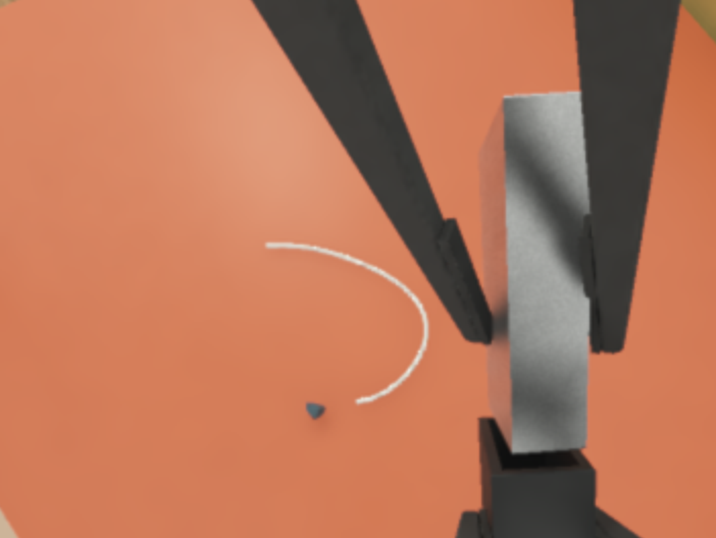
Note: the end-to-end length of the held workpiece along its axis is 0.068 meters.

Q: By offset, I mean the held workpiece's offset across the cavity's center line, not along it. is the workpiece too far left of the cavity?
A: no
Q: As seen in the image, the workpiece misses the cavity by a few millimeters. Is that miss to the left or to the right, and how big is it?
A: To the right, 1 mm
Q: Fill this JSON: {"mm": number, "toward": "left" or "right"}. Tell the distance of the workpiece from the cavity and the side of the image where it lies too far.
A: {"mm": 1, "toward": "right"}
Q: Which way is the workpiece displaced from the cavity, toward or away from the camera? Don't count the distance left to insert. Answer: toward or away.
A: toward
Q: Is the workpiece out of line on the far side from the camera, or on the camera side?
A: On the camera side, 6 mm.
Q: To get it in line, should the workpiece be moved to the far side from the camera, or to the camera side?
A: To the far side from the camera, 6 mm.
